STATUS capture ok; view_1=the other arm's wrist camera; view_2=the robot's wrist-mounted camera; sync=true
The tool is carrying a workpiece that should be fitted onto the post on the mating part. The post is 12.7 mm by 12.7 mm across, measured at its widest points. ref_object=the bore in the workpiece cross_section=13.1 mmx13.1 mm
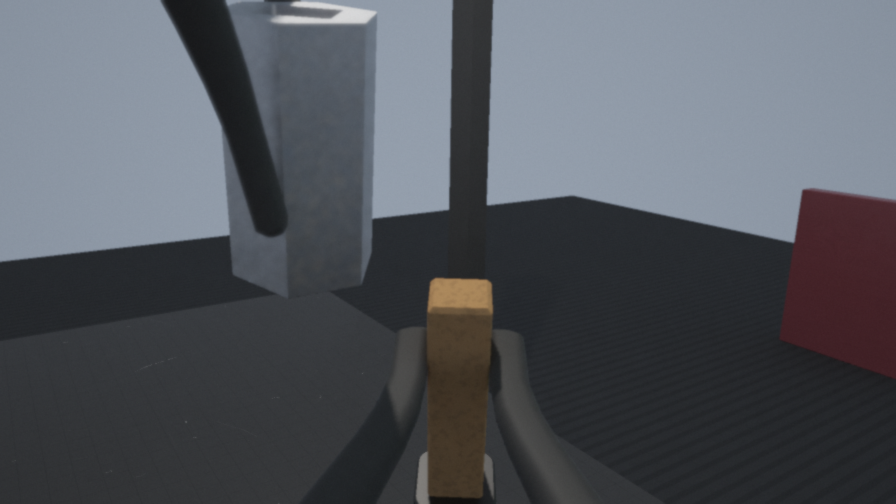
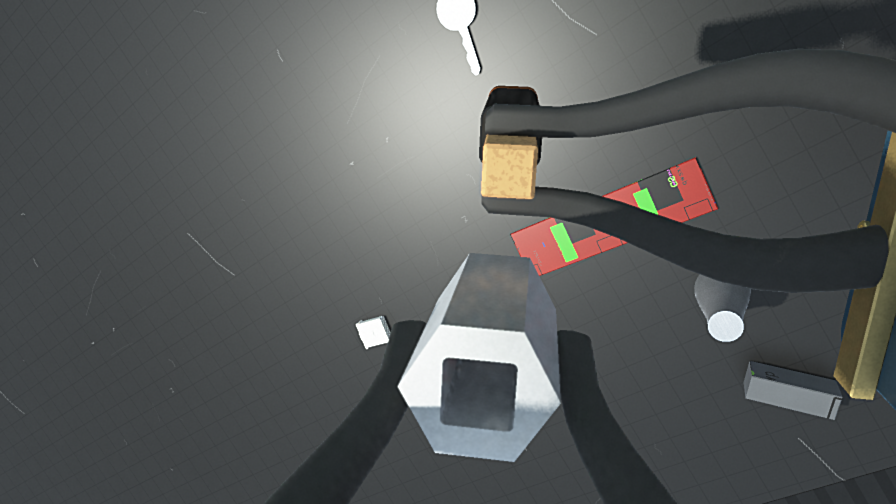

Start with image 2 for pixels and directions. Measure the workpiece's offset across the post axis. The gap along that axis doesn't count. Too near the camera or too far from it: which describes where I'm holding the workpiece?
Too far from it.
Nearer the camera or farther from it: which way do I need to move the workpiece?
Nearer the camera.
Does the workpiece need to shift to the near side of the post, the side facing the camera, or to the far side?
near
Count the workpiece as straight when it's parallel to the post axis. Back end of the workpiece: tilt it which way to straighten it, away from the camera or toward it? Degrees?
Away from the camera, 3°
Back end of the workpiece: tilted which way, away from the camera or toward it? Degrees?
Toward the camera, 3°
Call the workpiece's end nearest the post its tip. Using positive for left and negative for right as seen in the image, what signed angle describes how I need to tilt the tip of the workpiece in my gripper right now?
2°
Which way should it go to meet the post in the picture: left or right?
Right
